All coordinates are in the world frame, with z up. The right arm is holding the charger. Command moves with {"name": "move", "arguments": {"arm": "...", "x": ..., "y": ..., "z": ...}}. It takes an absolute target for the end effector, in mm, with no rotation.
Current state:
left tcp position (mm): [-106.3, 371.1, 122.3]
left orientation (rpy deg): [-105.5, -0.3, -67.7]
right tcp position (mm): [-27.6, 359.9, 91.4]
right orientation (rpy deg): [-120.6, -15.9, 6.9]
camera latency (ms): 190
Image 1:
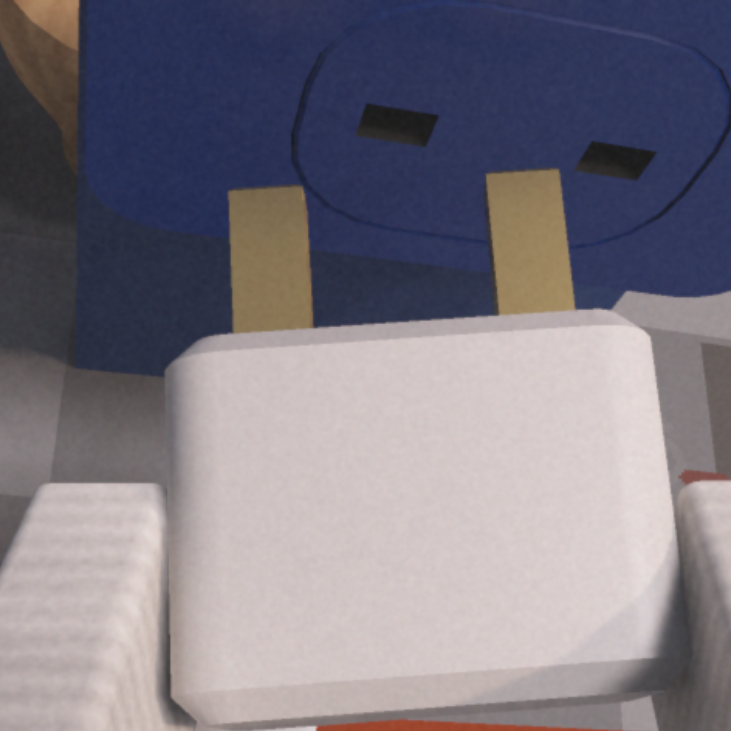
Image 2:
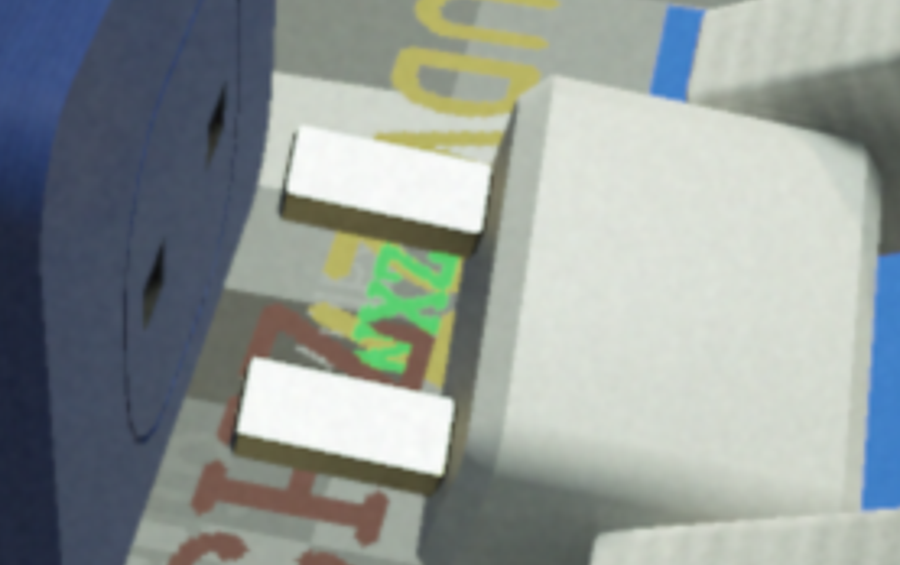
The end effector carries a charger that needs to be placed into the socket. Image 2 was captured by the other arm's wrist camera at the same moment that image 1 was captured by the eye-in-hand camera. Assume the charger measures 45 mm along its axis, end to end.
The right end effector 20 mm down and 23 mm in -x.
{"name": "move", "arguments": {"arm": "right", "x": -50.6, "y": 359.9, "z": 71.4}}
